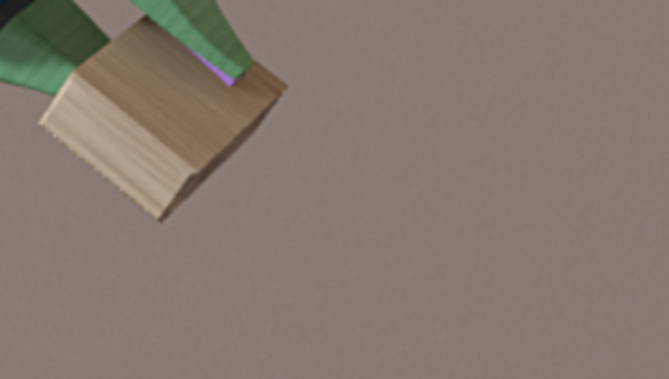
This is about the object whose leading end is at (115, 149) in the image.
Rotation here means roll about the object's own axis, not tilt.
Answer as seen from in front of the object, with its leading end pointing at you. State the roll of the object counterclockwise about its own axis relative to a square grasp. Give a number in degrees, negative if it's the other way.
6
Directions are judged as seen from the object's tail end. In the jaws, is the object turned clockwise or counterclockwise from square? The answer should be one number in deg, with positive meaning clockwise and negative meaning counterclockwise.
6
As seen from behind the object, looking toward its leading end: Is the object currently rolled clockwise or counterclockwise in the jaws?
clockwise
